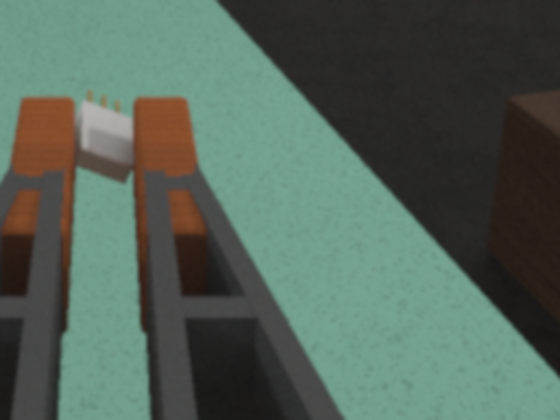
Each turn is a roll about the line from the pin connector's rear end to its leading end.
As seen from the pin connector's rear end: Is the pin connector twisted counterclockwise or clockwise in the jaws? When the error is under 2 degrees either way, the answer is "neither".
clockwise
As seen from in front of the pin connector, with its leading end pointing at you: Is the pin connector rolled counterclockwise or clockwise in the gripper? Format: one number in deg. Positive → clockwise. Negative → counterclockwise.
-23
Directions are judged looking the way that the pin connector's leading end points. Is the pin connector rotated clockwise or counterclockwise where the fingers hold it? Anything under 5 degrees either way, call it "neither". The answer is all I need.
clockwise
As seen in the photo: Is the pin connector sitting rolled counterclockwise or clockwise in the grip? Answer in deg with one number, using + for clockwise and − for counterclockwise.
23
